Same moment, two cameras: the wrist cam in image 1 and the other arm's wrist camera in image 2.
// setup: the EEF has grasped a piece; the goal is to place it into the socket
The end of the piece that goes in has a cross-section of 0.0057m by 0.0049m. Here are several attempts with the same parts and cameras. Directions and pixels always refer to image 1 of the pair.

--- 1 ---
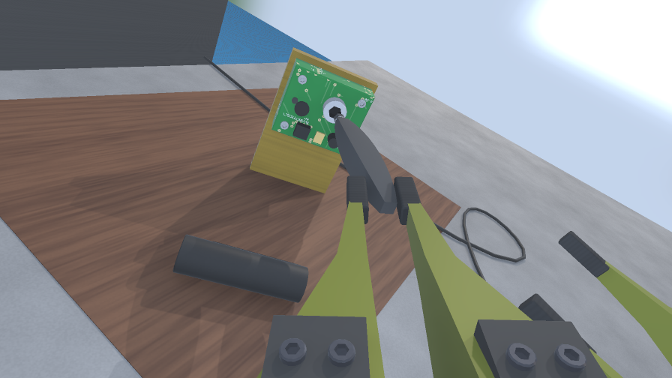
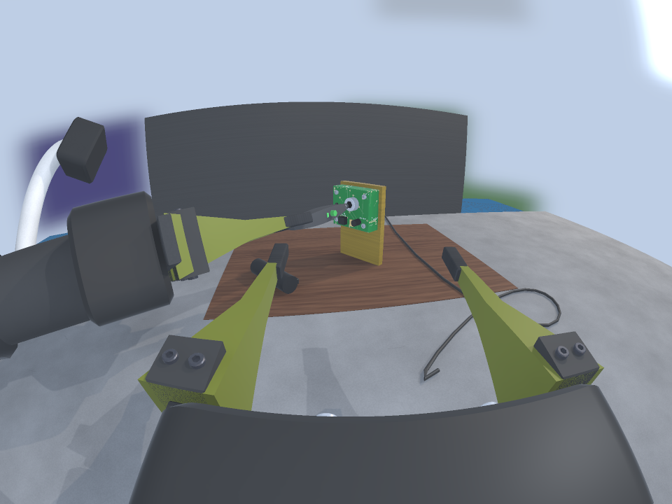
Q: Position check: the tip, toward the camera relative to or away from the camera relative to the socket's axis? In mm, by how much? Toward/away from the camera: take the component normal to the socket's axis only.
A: 0.8 mm away

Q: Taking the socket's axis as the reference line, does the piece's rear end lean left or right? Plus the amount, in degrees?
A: 9° right

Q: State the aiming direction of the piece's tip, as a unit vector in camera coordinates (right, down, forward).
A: [-0.24, -0.59, 0.77]

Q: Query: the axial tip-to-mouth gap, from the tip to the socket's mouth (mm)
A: 5.9

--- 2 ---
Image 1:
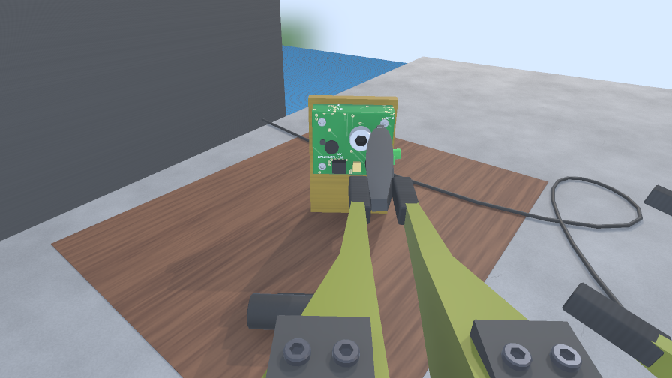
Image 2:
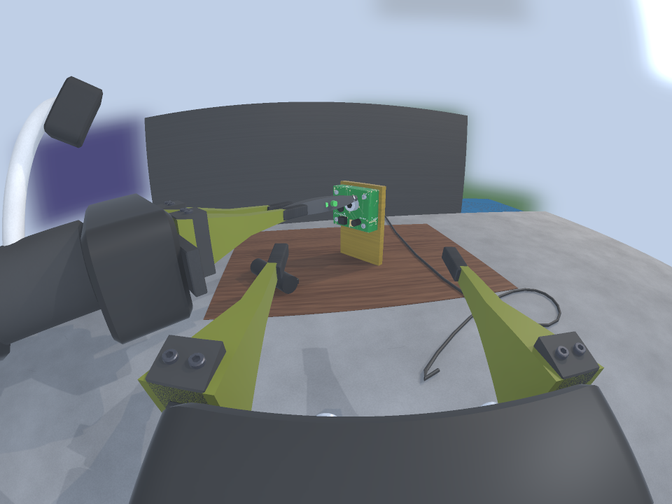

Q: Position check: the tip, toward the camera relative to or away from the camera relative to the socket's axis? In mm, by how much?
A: 5.7 mm toward

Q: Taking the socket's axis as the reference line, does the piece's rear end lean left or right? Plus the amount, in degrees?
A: 5° left

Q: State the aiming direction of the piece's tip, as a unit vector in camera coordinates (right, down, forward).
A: [0.11, -0.51, 0.86]

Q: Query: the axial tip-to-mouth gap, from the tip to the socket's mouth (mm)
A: 2.7
